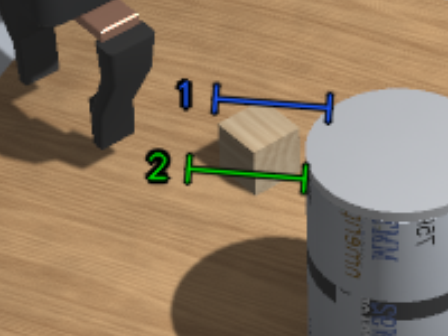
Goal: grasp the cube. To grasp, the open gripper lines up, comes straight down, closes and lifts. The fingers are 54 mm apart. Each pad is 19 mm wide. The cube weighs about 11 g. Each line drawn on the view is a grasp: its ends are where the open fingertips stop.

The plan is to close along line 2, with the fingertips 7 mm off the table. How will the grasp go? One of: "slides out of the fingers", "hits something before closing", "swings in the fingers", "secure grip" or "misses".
slides out of the fingers
